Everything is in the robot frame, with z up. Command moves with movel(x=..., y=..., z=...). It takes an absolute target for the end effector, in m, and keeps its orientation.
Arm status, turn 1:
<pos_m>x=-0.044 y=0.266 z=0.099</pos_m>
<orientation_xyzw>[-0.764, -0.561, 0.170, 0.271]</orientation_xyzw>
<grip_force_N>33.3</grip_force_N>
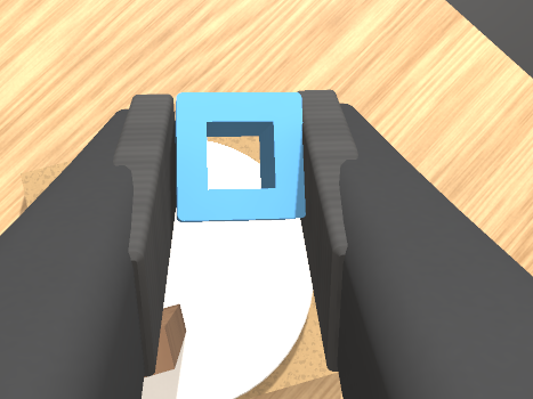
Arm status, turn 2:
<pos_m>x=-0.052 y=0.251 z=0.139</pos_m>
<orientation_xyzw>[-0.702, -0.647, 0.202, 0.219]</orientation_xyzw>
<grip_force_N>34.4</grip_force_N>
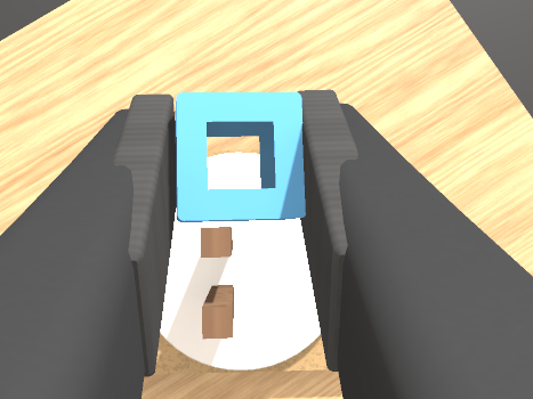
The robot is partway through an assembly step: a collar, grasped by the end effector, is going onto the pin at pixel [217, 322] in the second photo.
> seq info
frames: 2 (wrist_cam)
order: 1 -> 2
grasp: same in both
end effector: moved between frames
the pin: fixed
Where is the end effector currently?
x=-0.052 y=0.251 z=0.139

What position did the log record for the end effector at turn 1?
x=-0.044 y=0.266 z=0.099

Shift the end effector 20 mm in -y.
movel(x=-0.052, y=0.231, z=0.139)
